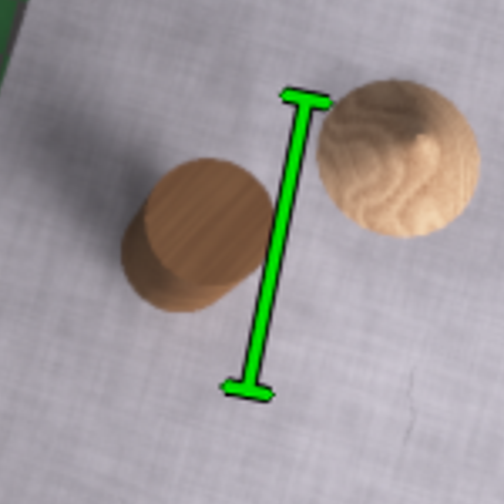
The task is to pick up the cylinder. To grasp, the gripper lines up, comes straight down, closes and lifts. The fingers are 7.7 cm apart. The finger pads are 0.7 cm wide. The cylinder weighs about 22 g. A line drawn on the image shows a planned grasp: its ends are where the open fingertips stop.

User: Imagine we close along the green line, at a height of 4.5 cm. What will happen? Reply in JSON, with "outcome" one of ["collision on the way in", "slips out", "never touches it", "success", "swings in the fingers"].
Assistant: {"outcome": "never touches it"}
